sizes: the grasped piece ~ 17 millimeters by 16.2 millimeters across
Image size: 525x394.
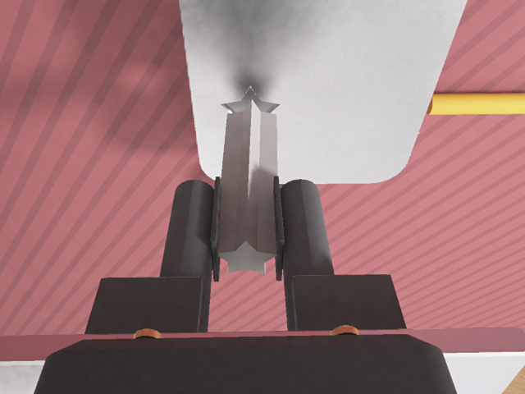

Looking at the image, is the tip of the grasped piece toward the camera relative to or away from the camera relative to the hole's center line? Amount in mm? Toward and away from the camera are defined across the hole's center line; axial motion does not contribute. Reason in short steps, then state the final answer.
Tip at (252, 120), hole at (250, 112)
Gap along the axis ≈ 8.3 mm
Pushed straight in, it lands at (251, 105)
Its miss has a component of 6.9 px toward the camera
Scale that way ≈ 2.22 px/mm
Offset = 6.9 / 2.22 = 3.1 mm
Answer: toward, 3.1 mm

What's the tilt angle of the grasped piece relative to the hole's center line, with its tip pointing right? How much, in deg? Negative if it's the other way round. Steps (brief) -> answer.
Tip at (252, 120)
50 mm back along its center line: (246, 239)
If it were straight, that would be at (253, 238)
The difference has a component of 6.8 px left
At about 3.66 px/mm, that's 6.8 / 3.66 = 1.9 mm
Its back end leans asin(1.9 / 50) = 2° that way, so its tip points right
Answer: 2

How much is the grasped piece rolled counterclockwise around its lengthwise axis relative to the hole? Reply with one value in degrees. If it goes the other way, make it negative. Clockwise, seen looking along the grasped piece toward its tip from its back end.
0

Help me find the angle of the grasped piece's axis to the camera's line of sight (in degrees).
40 degrees

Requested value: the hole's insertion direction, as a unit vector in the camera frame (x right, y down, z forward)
[-0.03, -0.75, 0.66]

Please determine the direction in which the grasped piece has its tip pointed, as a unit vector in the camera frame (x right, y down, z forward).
[0.01, -0.76, 0.65]

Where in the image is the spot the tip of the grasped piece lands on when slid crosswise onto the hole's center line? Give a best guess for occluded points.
(250, 127)
